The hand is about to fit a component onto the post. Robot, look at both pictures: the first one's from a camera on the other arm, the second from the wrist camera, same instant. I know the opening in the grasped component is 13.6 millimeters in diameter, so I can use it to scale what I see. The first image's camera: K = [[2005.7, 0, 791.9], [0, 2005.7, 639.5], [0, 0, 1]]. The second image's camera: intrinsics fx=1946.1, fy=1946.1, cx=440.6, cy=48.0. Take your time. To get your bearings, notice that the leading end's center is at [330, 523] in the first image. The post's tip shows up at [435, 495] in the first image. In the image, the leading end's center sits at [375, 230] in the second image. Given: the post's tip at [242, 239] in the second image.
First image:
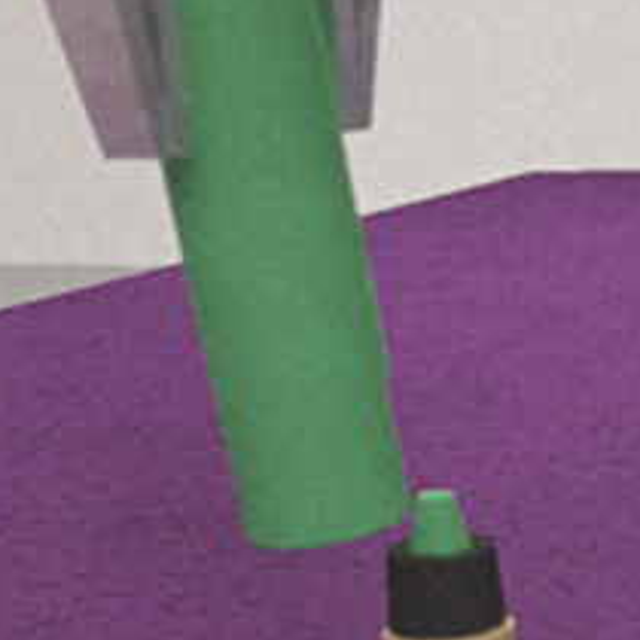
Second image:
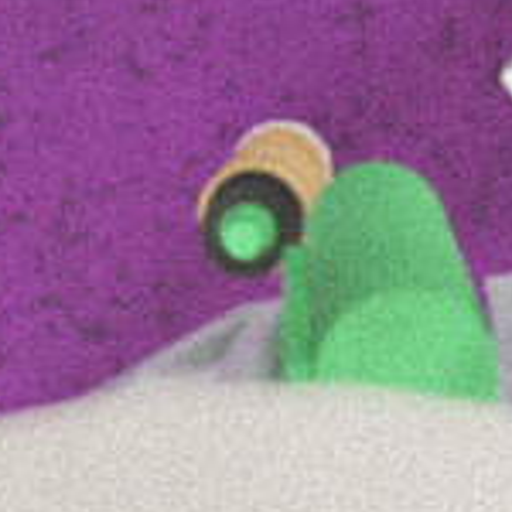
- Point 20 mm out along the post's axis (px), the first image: [415, 296]
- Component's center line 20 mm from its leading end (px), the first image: [285, 315]
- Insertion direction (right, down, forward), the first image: [0.04, 0.95, 0.32]
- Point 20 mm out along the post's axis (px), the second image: [223, 273]
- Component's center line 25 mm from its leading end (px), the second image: [387, 286]
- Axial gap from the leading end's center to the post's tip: 0.9 mm
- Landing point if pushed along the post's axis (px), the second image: [375, 229]
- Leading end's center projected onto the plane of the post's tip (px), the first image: [331, 532]

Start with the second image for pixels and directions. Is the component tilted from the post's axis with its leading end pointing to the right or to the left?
Left

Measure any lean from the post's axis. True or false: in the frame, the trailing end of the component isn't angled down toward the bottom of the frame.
False

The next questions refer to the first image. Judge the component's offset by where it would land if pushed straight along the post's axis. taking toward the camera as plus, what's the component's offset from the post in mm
+10.7 mm

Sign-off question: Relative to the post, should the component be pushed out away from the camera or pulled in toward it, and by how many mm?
Out away from the camera, 10.7 mm
